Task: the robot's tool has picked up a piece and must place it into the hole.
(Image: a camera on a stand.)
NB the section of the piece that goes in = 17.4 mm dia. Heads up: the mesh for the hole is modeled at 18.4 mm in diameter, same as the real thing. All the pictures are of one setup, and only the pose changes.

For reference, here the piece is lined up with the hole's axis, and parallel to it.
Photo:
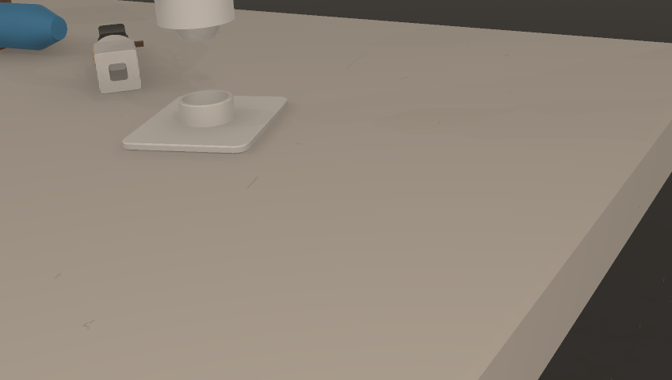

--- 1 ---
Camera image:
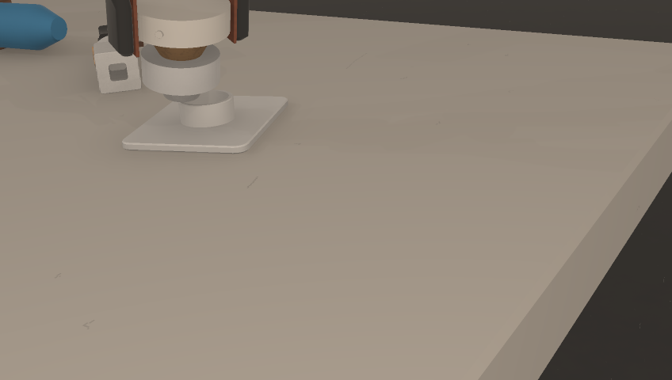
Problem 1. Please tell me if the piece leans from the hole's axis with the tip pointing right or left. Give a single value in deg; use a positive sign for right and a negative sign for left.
-6
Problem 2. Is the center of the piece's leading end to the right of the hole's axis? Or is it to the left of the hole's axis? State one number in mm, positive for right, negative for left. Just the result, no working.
-9.0
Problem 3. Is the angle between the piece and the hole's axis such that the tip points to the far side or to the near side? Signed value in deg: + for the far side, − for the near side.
+9
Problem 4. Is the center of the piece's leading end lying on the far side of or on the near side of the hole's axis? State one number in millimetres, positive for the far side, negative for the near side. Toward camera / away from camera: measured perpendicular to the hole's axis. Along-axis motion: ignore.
-5.3
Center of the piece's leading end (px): [181, 94]
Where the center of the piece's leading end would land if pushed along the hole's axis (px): [182, 103]
